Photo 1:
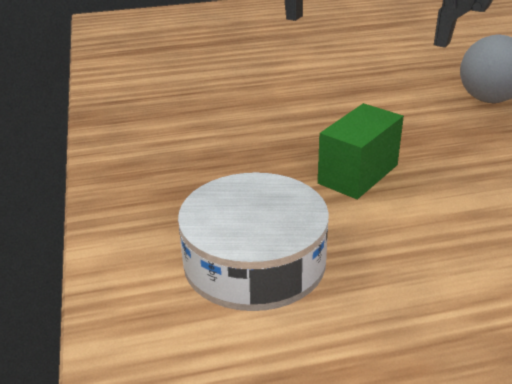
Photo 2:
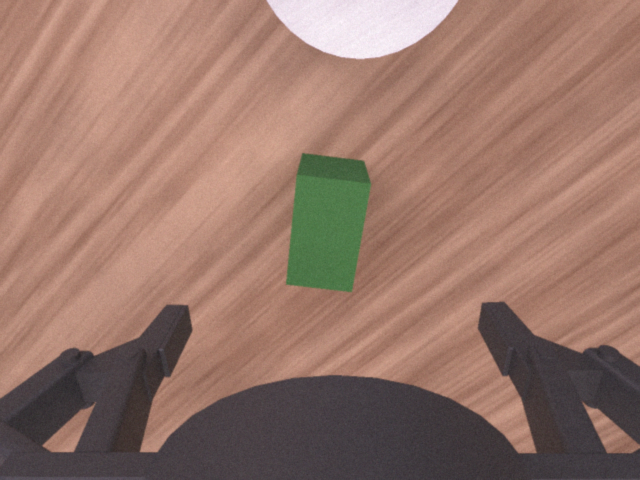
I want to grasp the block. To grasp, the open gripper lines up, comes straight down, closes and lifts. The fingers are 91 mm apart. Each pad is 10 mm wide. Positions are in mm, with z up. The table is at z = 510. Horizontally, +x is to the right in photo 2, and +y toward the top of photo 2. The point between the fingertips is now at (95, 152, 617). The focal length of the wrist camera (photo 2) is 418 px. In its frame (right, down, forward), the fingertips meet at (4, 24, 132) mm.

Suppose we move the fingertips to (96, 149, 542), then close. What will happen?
It's held firmly, and lifts cleanly.

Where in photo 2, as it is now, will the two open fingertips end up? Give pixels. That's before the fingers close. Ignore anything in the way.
(241, 231) and (429, 228)

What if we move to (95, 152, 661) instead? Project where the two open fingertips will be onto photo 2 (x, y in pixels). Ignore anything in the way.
(132, 432) and (544, 432)

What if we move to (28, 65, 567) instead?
(115, 396) and (290, 396)

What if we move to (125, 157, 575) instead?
(295, 245) and (523, 242)

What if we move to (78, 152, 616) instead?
(140, 315) and (425, 313)
